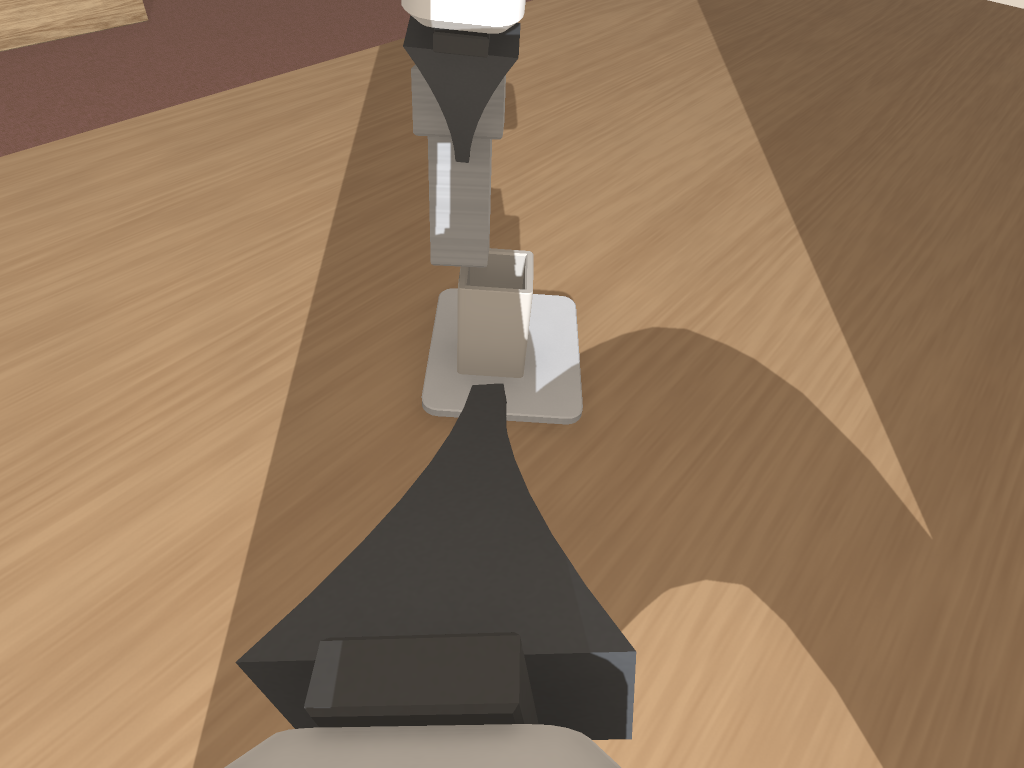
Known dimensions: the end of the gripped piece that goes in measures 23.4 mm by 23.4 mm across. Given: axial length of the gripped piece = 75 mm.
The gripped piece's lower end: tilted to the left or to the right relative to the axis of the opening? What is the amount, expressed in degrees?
1.1 degrees right

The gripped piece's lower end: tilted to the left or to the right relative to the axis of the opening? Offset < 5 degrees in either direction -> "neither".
neither

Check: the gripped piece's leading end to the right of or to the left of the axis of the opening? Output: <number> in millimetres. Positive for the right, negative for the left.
-15.9

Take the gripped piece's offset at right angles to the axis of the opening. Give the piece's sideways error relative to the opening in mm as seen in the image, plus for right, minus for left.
-15.9 mm

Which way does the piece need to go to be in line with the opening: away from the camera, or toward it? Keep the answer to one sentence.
It needs to go away from the camera.

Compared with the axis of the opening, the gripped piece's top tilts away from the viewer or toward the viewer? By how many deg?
13.8 degrees away

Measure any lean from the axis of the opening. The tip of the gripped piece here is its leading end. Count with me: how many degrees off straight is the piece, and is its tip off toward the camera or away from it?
13.8 degrees, toward the camera.

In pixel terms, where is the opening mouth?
[496, 269]

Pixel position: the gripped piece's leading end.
[461, 257]

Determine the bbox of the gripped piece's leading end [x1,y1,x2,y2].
[433, 247, 487, 267]

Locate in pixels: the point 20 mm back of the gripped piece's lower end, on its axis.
[461, 211]

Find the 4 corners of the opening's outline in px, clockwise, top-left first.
[470, 250], [525, 254], [524, 288], [466, 284]

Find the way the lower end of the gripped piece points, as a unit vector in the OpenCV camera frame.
[-0.04, 0.85, 0.53]

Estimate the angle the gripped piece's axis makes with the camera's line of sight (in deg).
69.1

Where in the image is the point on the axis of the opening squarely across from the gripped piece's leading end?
[498, 251]

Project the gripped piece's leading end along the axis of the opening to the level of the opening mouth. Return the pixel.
[460, 274]
